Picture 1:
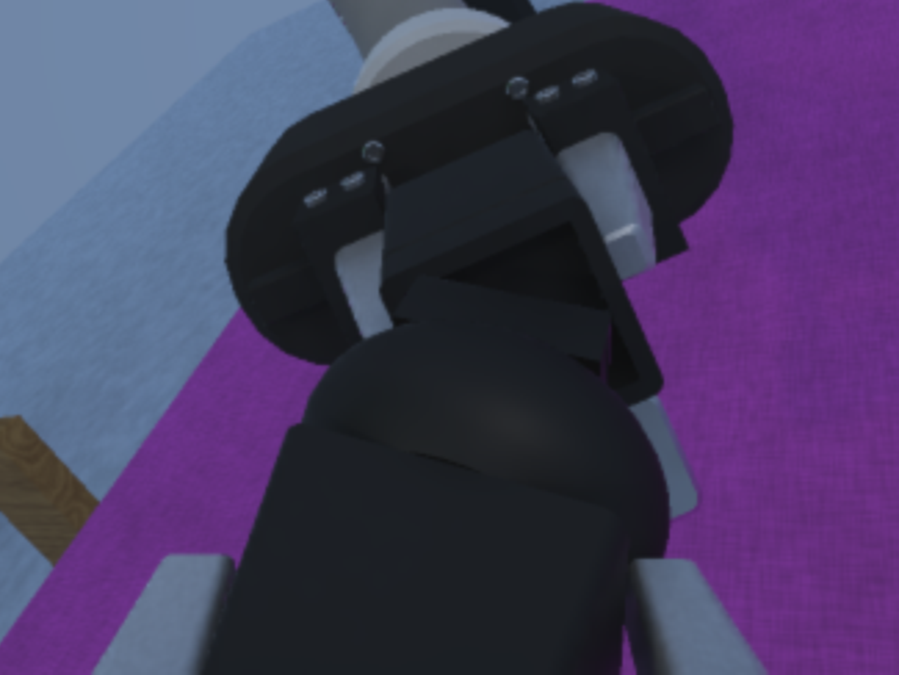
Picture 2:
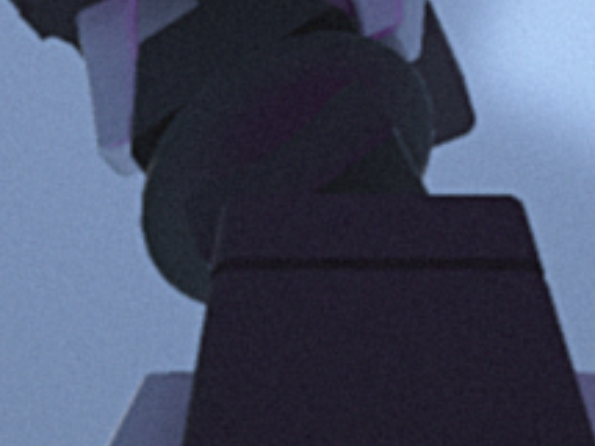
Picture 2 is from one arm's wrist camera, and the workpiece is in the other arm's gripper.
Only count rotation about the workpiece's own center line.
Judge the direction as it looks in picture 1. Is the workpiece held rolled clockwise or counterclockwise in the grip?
counterclockwise

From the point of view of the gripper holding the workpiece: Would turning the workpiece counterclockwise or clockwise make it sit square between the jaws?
clockwise

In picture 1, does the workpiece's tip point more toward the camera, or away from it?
away
